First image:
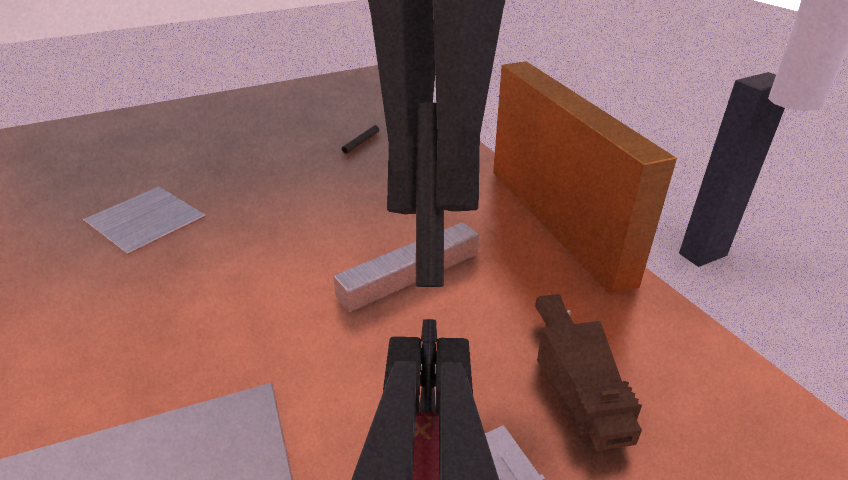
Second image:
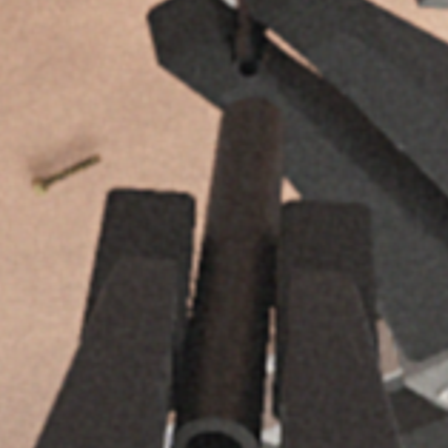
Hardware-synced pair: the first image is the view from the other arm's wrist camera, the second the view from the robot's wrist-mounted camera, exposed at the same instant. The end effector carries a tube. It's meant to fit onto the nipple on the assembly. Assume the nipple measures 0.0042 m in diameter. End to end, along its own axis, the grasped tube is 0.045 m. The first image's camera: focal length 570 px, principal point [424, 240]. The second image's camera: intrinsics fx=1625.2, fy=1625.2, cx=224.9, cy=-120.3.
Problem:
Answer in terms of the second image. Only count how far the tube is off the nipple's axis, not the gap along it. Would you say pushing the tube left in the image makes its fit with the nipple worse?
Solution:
No
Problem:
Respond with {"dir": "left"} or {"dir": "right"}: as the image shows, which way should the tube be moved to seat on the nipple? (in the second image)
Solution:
{"dir": "left"}
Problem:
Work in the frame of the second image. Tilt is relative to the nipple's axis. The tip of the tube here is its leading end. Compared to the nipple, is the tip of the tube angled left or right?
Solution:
Right.
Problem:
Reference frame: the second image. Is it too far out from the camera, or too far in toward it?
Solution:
Too far out from the camera, 1.5 mm.
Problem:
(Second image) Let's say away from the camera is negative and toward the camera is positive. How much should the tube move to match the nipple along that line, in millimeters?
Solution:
+1.5 mm
